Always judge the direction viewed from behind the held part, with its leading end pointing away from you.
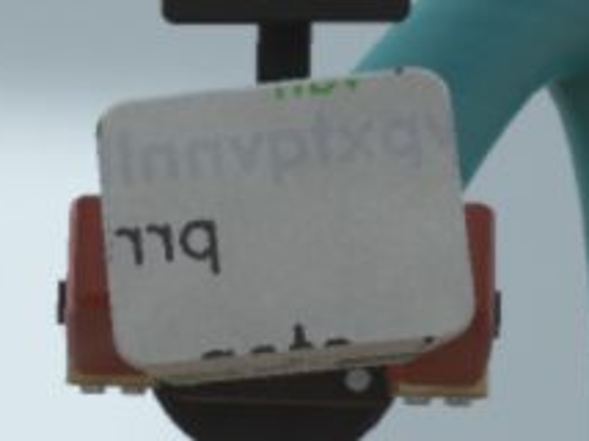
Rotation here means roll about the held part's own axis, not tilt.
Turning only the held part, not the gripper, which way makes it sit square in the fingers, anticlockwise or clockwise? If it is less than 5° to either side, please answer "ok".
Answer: anticlockwise
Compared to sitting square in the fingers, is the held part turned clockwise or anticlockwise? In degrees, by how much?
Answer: 7° clockwise
